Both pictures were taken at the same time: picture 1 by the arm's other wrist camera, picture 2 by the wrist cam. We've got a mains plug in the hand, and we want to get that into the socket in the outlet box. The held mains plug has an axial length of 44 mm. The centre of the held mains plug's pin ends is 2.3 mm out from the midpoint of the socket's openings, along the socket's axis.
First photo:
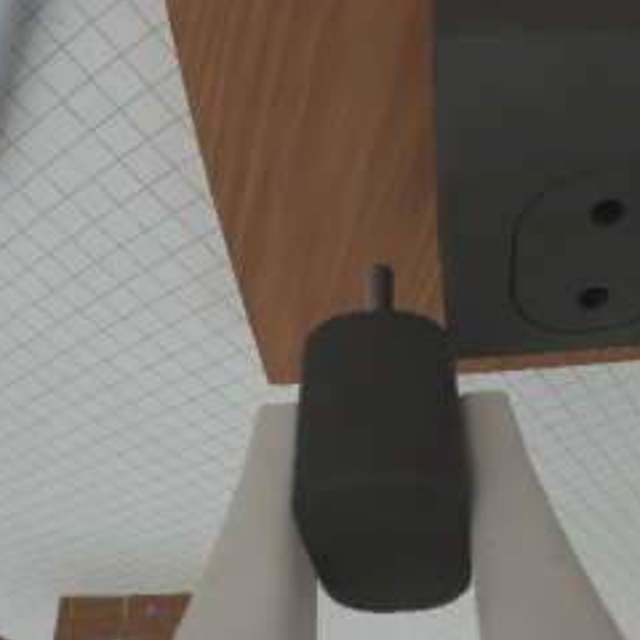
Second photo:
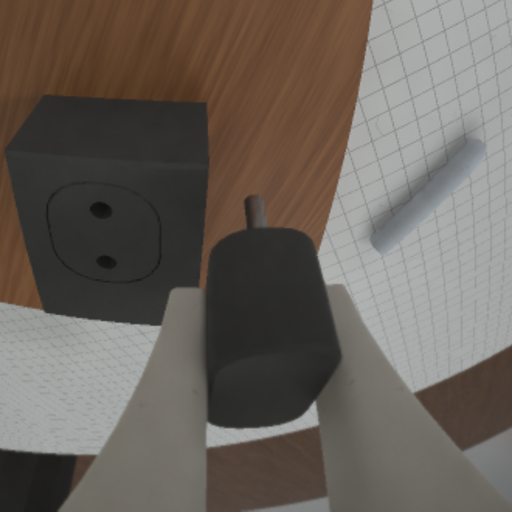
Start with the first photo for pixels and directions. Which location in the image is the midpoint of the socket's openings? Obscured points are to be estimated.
[600, 258]
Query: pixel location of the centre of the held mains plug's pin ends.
[384, 315]
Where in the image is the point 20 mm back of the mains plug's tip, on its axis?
[385, 412]
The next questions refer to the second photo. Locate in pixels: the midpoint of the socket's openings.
[103, 237]
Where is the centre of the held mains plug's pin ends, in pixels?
[248, 228]
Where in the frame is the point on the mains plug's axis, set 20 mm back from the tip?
[256, 295]
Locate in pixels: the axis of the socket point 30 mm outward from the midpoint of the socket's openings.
[79, 333]
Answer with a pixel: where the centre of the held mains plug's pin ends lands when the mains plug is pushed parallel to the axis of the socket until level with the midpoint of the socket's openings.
[247, 222]
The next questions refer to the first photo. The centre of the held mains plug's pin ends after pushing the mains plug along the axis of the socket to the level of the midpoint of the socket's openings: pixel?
[384, 305]
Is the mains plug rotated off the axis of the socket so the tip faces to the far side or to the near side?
far side
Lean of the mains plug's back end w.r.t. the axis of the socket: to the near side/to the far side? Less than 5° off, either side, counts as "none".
none
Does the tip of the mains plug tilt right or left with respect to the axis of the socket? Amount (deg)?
0°
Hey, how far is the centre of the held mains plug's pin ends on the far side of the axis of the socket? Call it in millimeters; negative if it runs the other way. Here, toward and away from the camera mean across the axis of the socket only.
3
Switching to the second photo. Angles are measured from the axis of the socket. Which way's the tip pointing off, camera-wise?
Toward the camera.
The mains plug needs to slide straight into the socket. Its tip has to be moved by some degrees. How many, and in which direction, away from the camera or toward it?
3 degrees, away from the camera.
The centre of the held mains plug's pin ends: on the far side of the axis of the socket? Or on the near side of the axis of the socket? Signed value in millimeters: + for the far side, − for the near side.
-9
